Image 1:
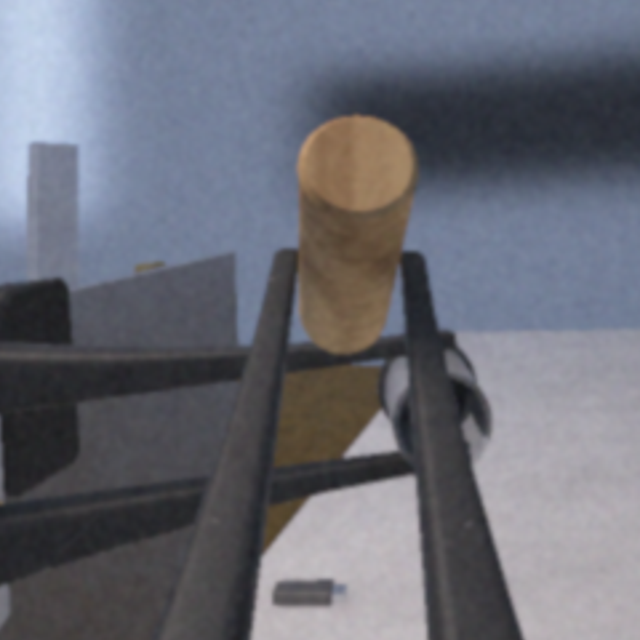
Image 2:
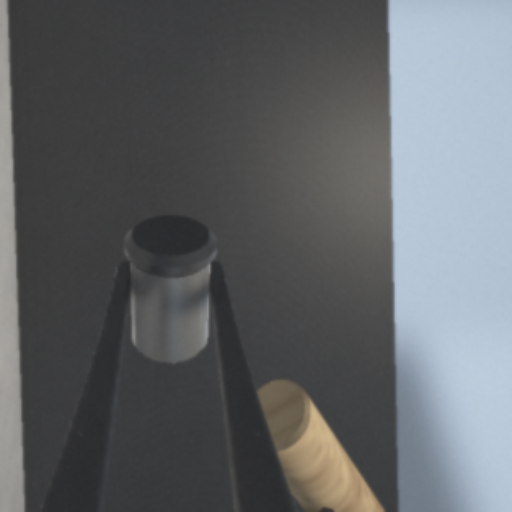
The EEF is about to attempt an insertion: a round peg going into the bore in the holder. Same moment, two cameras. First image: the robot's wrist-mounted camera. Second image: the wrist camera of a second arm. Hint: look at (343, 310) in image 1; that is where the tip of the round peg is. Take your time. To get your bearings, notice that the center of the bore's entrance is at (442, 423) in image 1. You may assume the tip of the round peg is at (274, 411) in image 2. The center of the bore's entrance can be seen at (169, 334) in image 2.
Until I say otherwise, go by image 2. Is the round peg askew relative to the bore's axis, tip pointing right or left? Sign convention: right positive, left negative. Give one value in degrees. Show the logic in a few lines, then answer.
Tip at (274, 411)
30 mm back along its center line: (324, 479)
If it were straight, that would be at (266, 502)
The difference has a component of 58.5 px right
At about 3.99 px/mm, that's 58.5 / 3.99 = 14.7 mm
Its back end leans asin(14.7 / 30) = 29° that way, so its tip points left
So: -29

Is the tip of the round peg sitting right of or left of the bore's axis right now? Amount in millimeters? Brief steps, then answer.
Tip at (274, 411), bore at (169, 334)
Gap along the axis ≈ 7.3 mm
Pushed straight in, it lands at (277, 387)
Its miss has a component of 109.3 px right
Scale that way ≈ 4.03 px/mm
Offset = 109.3 / 4.03 = 27.1 mm
So: 27.1 mm right

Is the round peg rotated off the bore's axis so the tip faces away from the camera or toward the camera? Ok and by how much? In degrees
10° toward

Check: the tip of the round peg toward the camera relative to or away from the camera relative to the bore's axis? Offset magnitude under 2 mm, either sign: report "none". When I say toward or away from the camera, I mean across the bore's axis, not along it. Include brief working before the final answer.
Image 2: tip at (274, 411), bore at (169, 334)
Image 1: tip at (343, 310), bore at (442, 423)
Let g be the gap along the axis, d the offset away from image 2's camera, and s the offset to the right in image 2
s ≈ 27.1 mm
In image 2 it looks 16.5 mm out along the axis: 0.76 g - 0.65 d + 0.08 s = 16.5
In image 1 it looks -9.2 mm across the axis (right is positive): 0.99 d + 0.15 s = -9.2
Solving: g = 7.4 mm, d = -13.4 mm
So: Toward
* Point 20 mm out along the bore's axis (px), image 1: (457, 458)
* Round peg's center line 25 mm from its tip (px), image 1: (349, 253)
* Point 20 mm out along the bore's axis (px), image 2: (169, 394)
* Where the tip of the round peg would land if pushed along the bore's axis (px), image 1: (343, 304)
